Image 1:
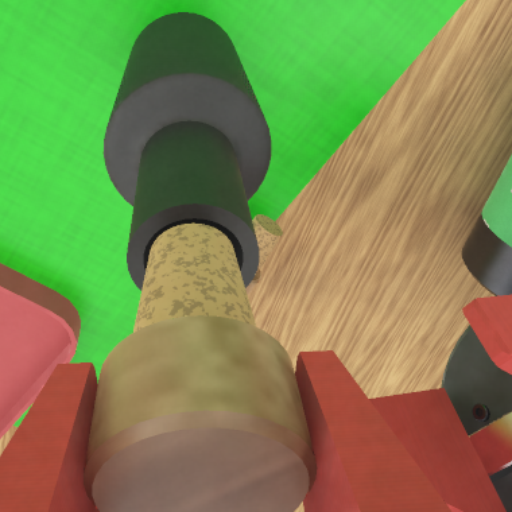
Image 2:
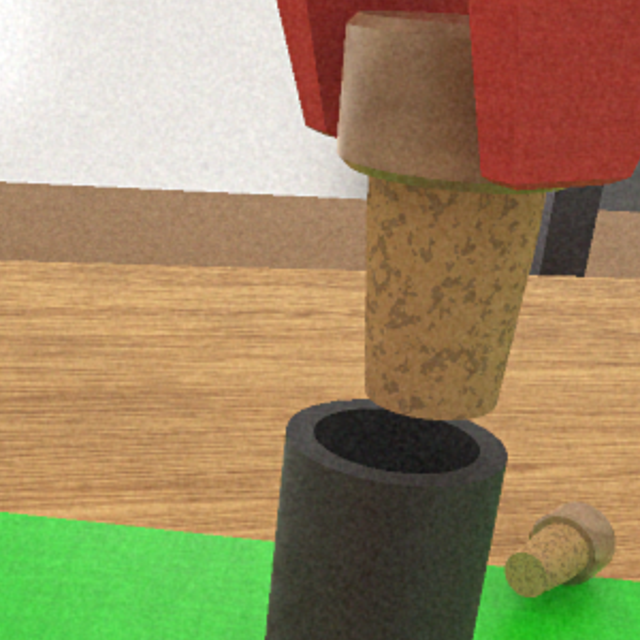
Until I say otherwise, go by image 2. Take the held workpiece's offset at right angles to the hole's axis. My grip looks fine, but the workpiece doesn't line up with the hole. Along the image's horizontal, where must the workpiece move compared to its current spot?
To the left of it.
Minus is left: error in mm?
2.8 mm
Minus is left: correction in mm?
-2.8 mm
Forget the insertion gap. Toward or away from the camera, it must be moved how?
Toward the camera
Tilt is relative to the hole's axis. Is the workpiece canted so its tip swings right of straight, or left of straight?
Right
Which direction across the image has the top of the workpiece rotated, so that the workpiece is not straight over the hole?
Left
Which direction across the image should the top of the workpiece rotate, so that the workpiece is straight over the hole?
Right
